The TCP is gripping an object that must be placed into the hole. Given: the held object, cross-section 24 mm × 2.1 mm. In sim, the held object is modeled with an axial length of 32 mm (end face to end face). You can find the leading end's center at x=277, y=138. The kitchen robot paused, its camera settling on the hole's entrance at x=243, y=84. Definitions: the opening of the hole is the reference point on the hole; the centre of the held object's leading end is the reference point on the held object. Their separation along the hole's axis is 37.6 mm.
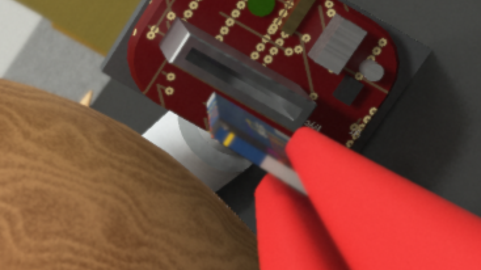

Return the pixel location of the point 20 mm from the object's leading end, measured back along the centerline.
x=289, y=163

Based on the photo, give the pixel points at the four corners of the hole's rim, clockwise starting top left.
x=192, y=46, x=302, y=109, x=294, y=121, x=184, y=59

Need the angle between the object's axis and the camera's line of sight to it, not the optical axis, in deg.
11

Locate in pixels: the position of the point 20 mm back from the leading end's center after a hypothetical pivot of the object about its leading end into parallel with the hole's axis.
x=313, y=185

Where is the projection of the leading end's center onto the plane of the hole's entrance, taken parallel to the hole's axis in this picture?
x=227, y=72

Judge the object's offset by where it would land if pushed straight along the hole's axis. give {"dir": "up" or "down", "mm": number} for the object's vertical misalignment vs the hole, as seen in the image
{"dir": "up", "mm": 2.3}

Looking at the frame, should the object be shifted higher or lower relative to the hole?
Lower

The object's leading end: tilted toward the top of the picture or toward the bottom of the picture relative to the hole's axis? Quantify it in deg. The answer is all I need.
9° down

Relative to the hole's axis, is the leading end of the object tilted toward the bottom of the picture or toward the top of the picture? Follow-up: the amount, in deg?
9° down

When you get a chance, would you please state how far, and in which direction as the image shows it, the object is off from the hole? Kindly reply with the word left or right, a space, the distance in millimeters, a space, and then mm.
left 3.2 mm

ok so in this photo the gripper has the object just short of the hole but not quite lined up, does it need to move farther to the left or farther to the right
farther to the right

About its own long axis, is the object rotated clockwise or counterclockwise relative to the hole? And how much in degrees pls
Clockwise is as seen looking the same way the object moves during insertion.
0°
